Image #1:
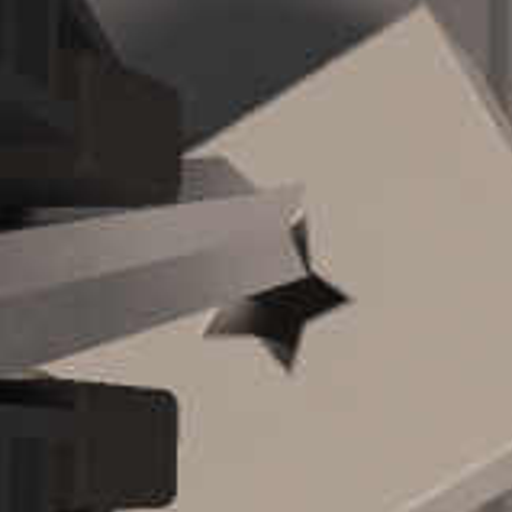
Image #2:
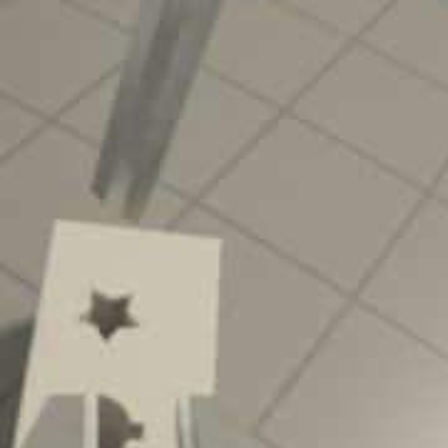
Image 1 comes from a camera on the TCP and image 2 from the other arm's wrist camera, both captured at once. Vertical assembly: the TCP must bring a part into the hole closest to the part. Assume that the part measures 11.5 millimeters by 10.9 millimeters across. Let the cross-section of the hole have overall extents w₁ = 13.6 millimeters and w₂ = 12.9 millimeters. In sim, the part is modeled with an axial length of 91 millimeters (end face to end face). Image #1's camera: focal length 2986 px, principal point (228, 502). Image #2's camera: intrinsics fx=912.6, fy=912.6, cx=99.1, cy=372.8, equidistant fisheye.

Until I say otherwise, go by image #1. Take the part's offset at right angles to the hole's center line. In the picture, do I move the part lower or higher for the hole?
Move it lower in the picture.
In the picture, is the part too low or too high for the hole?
It's too high in the picture.
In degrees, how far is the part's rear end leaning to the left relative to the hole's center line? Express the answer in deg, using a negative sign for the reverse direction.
-1
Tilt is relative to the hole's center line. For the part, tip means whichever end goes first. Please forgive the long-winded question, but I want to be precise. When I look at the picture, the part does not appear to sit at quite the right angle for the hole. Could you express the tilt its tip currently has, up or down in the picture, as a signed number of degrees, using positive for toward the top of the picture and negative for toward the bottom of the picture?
+8°
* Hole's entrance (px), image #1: (269, 292)
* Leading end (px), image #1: (246, 229)
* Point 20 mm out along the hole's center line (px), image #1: (219, 271)
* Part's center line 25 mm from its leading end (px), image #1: (176, 245)
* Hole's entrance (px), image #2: (108, 313)
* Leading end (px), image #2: (120, 203)
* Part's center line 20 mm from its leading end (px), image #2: (142, 131)
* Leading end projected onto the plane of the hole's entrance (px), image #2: (111, 295)
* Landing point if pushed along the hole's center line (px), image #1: (316, 265)
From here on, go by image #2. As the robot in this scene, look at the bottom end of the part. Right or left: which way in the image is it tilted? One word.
left
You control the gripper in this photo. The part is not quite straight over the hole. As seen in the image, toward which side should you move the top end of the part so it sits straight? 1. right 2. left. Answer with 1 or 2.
2
